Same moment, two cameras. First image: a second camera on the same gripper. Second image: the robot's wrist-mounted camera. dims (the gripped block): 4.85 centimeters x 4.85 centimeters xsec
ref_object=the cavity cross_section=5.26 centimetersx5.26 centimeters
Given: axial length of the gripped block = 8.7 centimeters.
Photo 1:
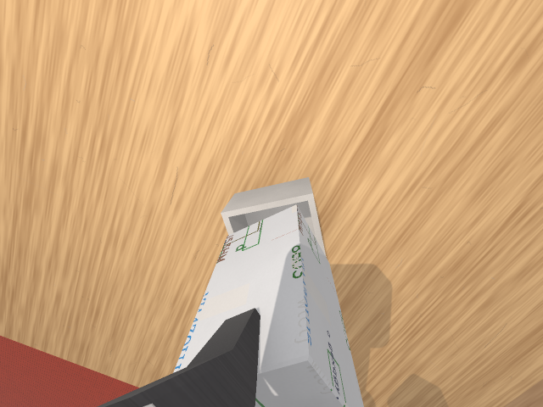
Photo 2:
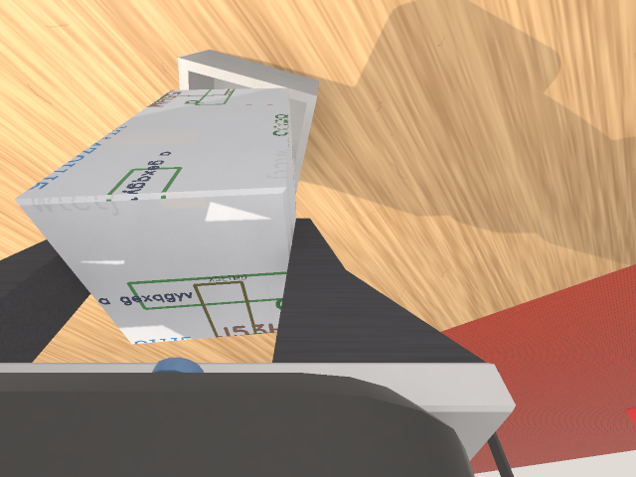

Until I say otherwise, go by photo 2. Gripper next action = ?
Tilt the gripped block's back end 6° left, pivoting on its tip. Twist it 14° clockwise, as seen from its back end. Shift the gripped block 2.0 mm toward the bottom of the picture. Then slide it straight in.
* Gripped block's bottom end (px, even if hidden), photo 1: [279, 249]
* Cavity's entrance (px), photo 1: [277, 244]
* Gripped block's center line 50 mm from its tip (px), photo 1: [276, 316]
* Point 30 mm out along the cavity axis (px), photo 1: [273, 272]
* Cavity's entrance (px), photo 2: [244, 143]
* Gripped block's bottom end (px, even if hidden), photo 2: [241, 144]
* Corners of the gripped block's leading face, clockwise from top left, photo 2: [174, 91], [286, 89], [293, 185], [204, 189]
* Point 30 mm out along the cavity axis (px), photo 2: [227, 169]
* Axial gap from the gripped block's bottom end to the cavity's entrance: 6.7 mm
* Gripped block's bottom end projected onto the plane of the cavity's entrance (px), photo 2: [244, 139]
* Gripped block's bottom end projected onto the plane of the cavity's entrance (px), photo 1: [279, 243]

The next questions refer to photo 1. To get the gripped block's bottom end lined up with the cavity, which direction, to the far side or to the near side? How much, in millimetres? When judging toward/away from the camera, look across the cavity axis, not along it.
Far side, 0.8 mm

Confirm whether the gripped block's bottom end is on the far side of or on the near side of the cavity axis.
Near side
